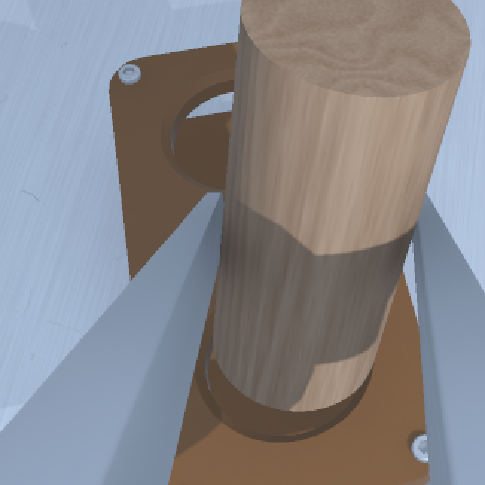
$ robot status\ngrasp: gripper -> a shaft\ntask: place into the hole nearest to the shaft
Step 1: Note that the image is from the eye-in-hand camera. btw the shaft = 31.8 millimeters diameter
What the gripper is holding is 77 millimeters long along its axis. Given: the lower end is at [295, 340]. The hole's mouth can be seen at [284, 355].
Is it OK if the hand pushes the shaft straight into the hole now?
Not yet. Swing the shaft's top 11 degrees left and 9 degrees toward the camera, pivoting on its lower end. Move the shaft 2.6 mm left and 2.5 mm away from the camera. Then slide it straight in.
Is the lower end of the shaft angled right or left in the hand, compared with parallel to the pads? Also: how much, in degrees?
Left, 9 degrees
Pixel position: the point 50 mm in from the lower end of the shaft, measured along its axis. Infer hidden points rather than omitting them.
[331, 158]
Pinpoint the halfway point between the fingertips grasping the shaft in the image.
[318, 212]
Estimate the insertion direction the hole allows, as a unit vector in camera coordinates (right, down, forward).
[-0.04, 0.52, 0.86]
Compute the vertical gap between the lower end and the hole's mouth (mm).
12.0 mm
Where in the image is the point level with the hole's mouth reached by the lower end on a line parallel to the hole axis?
[299, 363]
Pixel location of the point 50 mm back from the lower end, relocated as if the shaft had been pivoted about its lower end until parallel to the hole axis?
[274, 204]
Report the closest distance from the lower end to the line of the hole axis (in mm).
3.6 mm
